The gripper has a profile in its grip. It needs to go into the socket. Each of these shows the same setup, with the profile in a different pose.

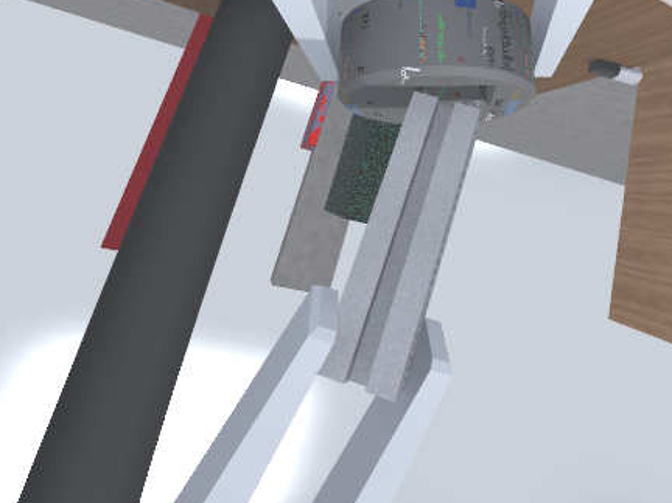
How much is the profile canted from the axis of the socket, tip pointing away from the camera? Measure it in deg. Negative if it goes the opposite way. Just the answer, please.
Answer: 4
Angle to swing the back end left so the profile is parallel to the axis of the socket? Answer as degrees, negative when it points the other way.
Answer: -18
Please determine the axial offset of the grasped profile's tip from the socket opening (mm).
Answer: 4.1 mm

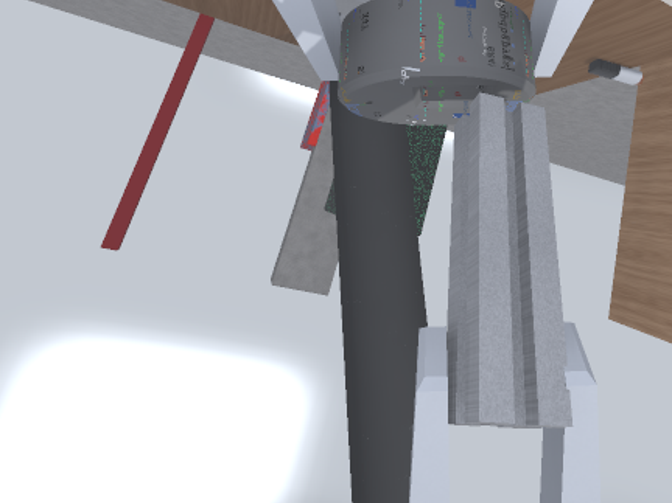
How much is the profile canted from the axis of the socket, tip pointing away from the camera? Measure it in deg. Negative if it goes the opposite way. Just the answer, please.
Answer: 17
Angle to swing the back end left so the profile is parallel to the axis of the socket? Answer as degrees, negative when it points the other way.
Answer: -2
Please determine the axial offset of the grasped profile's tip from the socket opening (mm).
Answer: 7.7 mm

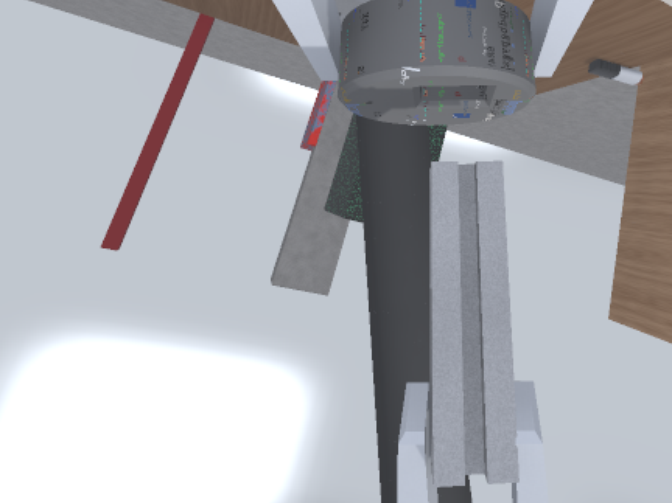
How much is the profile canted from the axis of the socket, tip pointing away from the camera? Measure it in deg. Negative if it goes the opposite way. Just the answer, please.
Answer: -1
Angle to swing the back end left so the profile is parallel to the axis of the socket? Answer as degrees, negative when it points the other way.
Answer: 0
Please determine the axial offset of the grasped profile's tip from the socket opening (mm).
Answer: 20.9 mm

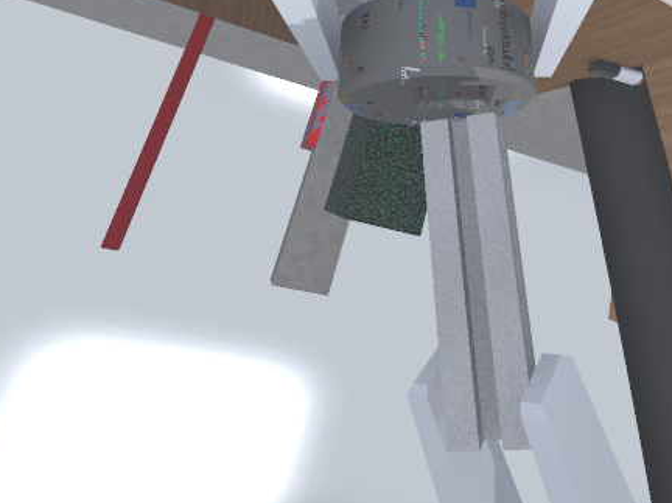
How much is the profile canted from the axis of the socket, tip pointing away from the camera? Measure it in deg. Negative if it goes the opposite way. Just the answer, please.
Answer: -2
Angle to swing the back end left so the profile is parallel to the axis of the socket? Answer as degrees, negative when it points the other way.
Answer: 4
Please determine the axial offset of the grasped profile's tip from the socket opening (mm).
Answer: 10.9 mm

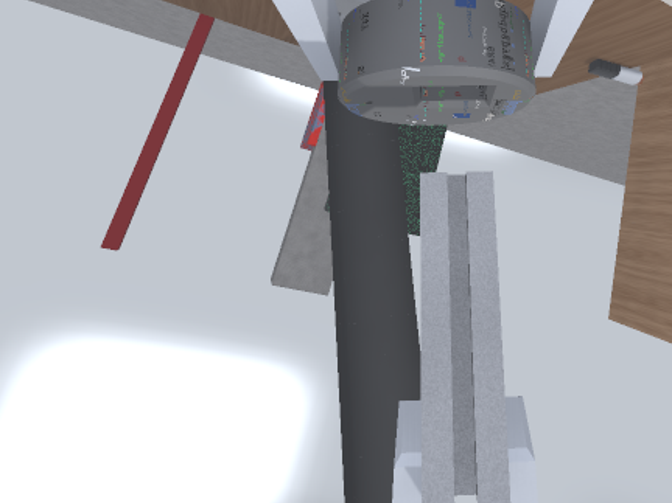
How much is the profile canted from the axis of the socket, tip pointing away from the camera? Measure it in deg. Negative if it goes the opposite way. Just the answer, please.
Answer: 0
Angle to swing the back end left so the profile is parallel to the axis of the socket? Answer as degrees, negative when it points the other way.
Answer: 0
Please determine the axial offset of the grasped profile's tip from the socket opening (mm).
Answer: 24.1 mm

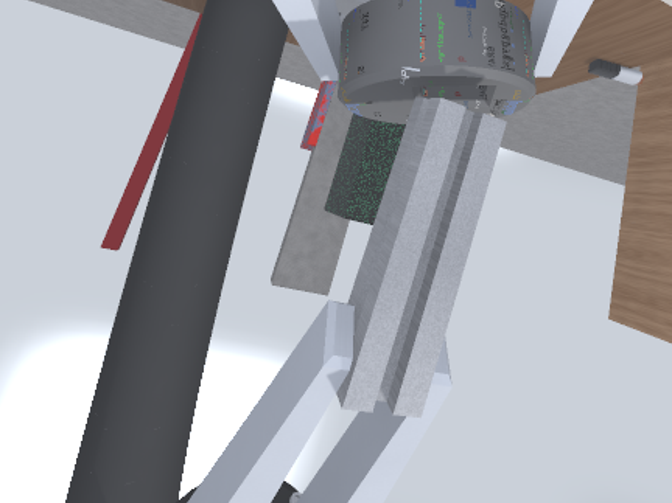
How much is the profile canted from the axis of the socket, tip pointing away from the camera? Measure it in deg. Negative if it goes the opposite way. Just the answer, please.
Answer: -8
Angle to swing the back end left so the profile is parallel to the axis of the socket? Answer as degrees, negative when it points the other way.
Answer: -19
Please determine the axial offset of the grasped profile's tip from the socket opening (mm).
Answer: 7.3 mm
